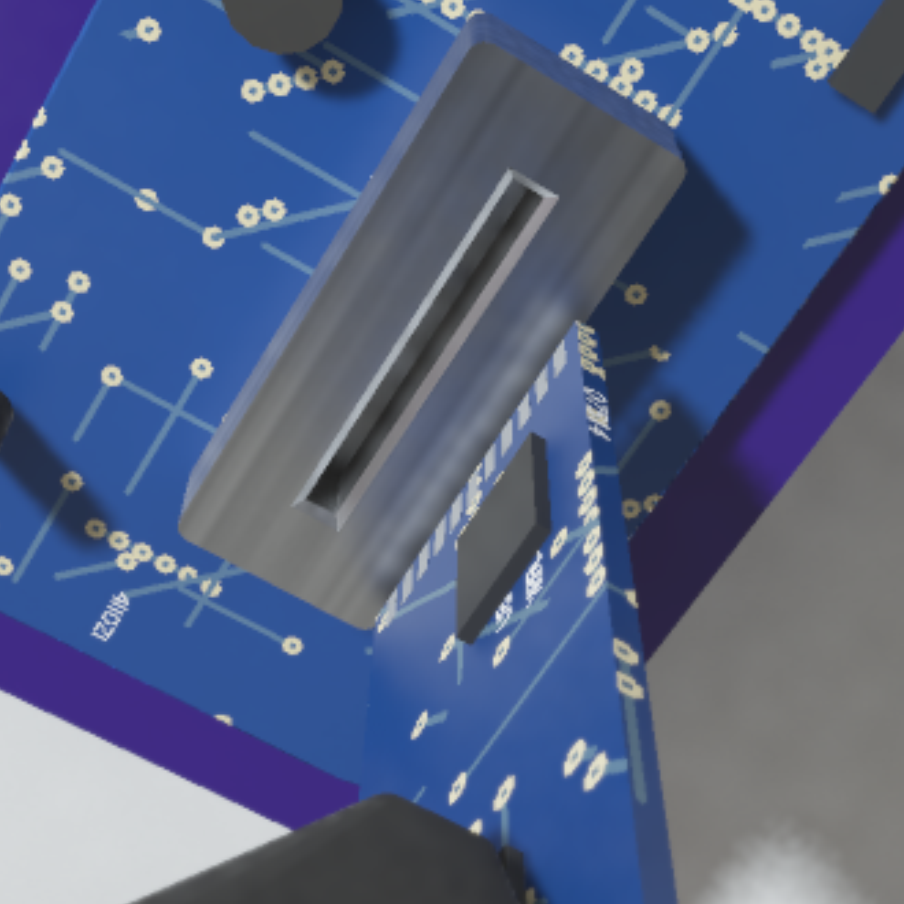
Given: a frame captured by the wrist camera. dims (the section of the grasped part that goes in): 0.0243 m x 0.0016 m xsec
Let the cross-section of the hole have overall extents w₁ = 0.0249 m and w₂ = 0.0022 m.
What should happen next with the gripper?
Move the grasped part 3.8 mm left and 7.8 mm to the near side. Then slide it straight in.
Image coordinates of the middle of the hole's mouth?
[420, 357]
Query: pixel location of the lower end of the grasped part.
[482, 479]
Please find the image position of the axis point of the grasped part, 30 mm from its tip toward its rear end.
[483, 743]
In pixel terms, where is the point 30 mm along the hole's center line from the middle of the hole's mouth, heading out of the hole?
[413, 602]
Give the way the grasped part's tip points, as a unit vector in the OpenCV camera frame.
[0.01, -0.47, 0.88]
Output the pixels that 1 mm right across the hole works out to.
16.2
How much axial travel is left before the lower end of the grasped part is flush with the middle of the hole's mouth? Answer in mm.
1.2 mm
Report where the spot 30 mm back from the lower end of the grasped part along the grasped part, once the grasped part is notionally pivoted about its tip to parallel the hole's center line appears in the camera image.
[493, 749]
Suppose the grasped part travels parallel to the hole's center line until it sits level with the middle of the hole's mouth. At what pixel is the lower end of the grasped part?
[482, 471]
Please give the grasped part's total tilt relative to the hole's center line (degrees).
1°
